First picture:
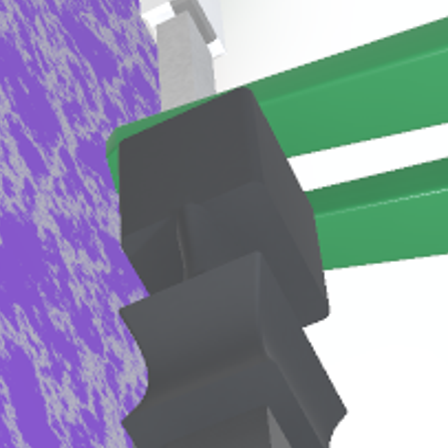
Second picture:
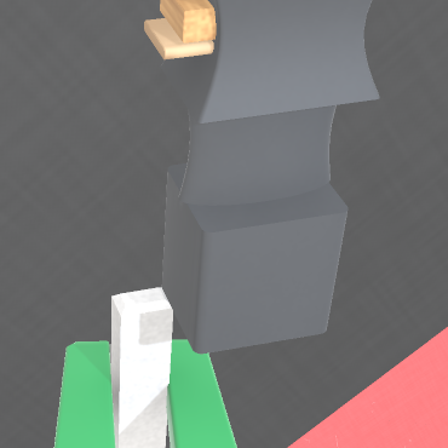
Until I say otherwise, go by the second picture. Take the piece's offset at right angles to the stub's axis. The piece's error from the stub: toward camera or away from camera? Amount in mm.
Toward camera, 2 mm.

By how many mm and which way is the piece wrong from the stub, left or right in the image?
12 mm right
